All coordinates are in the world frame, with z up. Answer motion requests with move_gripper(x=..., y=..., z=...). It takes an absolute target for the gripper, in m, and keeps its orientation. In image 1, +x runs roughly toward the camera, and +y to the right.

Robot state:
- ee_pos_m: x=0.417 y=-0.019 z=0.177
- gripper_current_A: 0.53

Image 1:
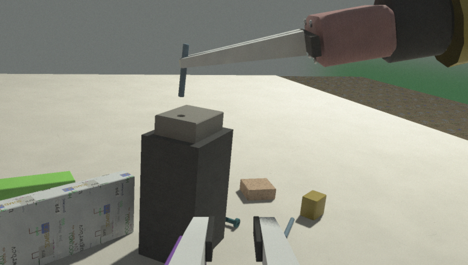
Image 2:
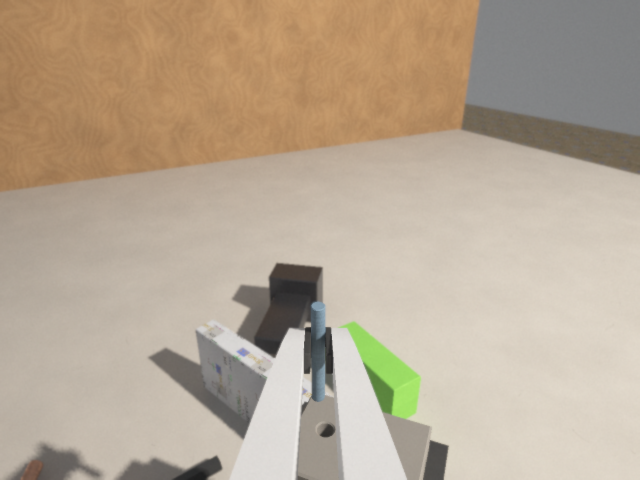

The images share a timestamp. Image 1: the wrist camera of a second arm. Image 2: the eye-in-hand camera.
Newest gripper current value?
0.53 A

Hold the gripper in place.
move_gripper(x=0.417, y=-0.019, z=0.177)
